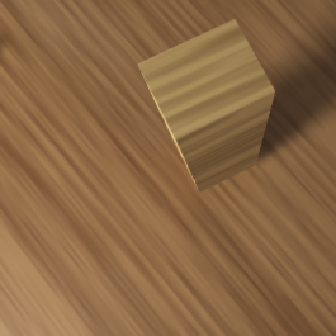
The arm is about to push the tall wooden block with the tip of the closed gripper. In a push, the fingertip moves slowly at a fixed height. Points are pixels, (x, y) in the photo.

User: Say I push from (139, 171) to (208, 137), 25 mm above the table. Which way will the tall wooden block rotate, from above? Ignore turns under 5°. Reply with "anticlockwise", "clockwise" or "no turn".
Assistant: clockwise
